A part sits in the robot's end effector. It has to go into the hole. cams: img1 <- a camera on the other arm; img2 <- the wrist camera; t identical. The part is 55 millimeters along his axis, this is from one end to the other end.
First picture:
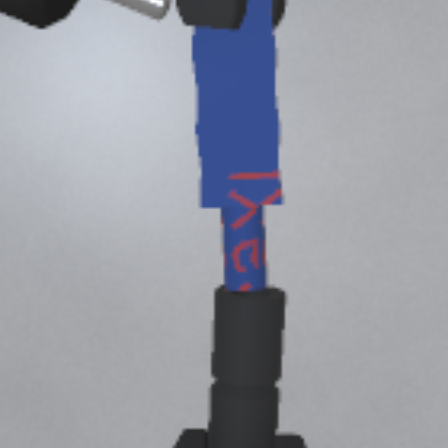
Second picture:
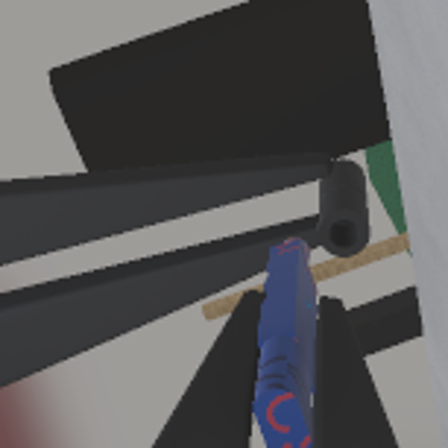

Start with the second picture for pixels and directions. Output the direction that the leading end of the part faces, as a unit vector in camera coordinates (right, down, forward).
[0.02, -0.22, 0.98]
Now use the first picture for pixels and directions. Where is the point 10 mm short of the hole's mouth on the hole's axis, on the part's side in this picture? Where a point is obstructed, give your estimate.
(256, 197)
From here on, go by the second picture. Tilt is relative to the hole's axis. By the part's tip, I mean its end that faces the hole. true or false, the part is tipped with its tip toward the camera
false
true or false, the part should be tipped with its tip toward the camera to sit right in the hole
true
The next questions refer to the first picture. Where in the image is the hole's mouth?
(250, 291)
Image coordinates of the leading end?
(246, 287)
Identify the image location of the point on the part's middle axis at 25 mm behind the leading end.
(234, 32)
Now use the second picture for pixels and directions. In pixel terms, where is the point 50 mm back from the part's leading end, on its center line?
(284, 404)
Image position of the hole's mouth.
(344, 233)
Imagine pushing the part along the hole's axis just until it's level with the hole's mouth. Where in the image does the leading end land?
(295, 245)
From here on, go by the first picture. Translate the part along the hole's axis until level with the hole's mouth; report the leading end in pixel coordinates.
(245, 307)
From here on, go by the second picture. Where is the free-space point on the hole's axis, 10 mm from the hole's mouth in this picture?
(344, 262)
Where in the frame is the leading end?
(295, 251)
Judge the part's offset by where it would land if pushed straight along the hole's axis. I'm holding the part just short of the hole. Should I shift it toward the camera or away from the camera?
I should shift it toward the camera.
